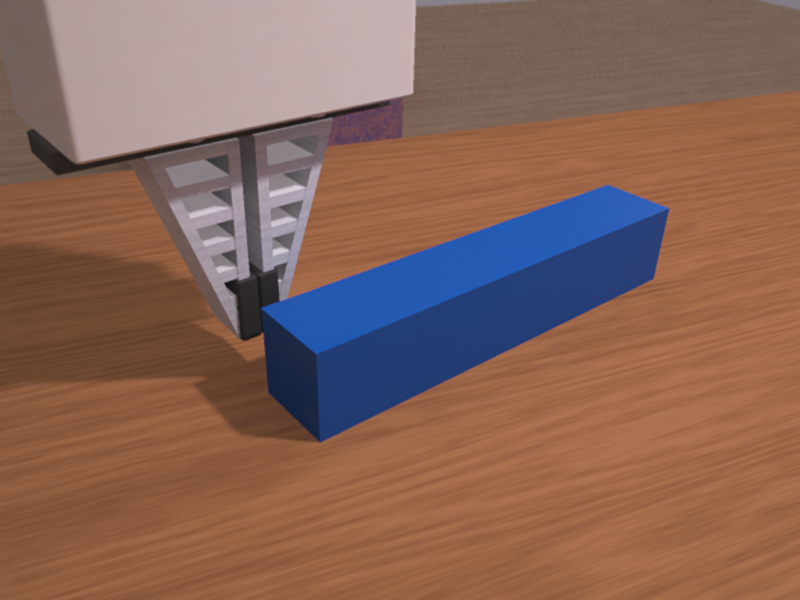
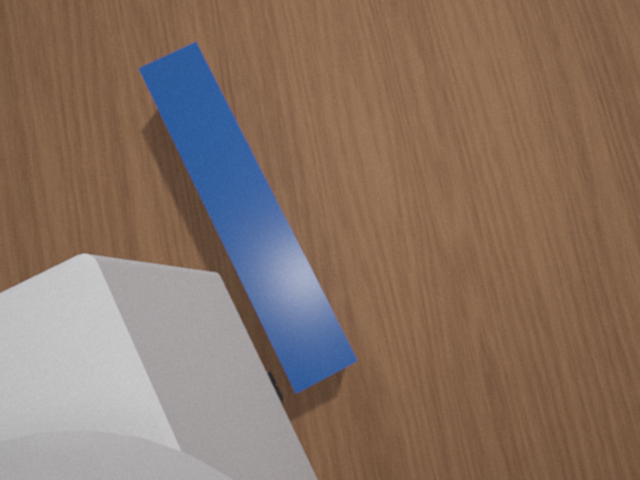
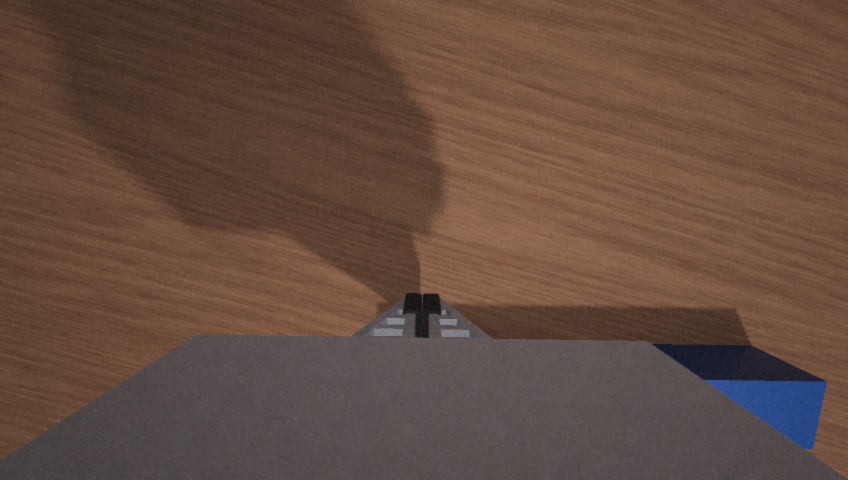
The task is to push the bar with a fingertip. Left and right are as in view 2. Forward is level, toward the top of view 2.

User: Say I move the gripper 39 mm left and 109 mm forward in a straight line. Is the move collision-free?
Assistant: No
